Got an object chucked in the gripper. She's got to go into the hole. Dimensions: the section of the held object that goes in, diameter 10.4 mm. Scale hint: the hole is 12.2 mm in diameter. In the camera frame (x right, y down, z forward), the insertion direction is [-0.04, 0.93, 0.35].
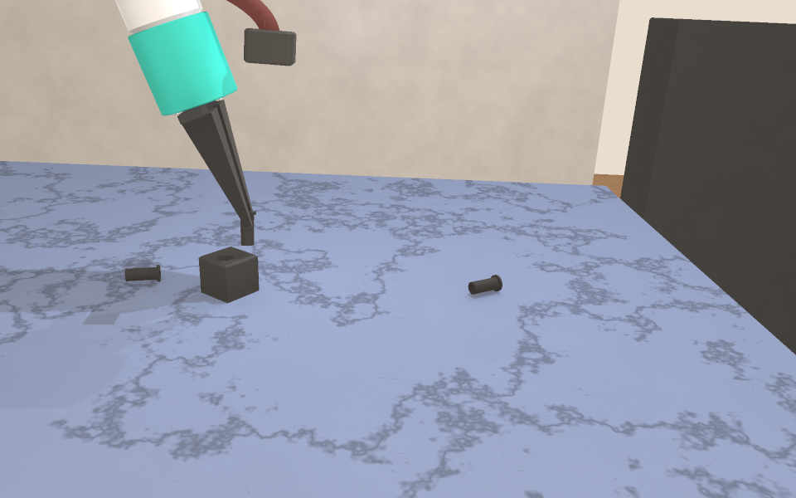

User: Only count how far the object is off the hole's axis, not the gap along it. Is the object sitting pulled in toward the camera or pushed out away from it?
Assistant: Pushed out away from the camera, 5.3 mm.

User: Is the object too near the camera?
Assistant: No

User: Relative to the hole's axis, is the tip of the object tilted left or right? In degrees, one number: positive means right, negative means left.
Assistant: -1

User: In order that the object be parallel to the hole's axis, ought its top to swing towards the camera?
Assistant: Yes

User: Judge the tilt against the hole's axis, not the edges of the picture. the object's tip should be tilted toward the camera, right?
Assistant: no

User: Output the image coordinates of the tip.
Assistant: [247, 244]

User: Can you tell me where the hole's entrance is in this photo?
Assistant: [225, 257]

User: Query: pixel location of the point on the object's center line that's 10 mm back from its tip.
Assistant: [247, 232]

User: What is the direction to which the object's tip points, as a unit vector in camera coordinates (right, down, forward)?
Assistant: [-0.02, 0.99, 0.16]

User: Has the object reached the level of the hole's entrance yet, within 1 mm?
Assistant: No

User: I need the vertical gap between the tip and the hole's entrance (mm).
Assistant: 8.2 mm

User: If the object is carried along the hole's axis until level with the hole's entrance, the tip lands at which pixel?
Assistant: [248, 254]
